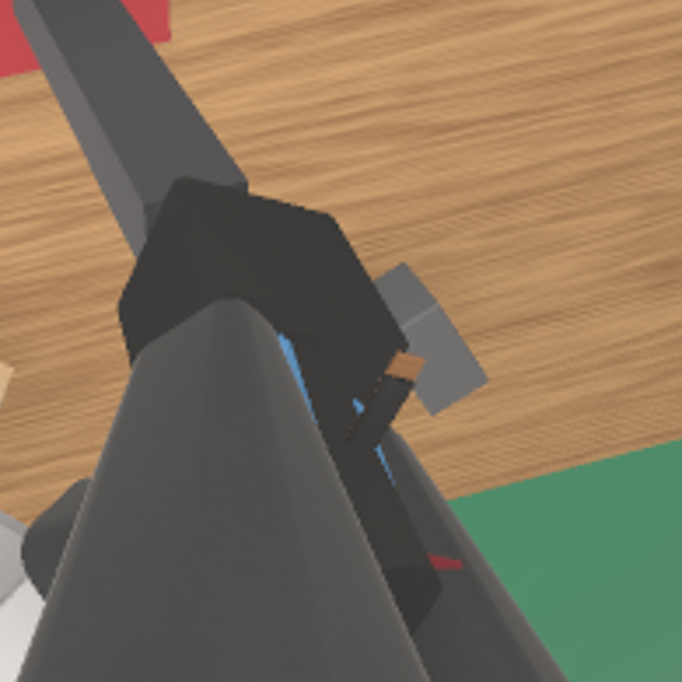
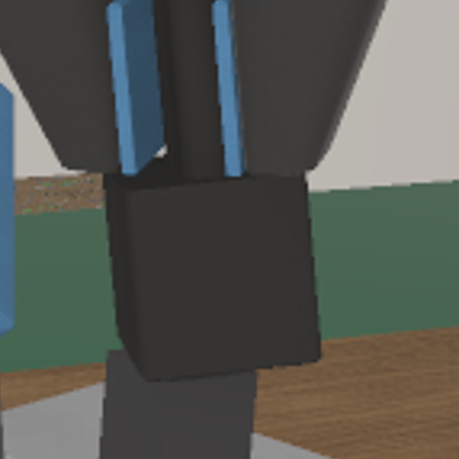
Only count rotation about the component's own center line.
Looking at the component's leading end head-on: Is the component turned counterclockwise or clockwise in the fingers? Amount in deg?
Clockwise, 27°
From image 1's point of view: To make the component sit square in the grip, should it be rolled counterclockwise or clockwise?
Clockwise
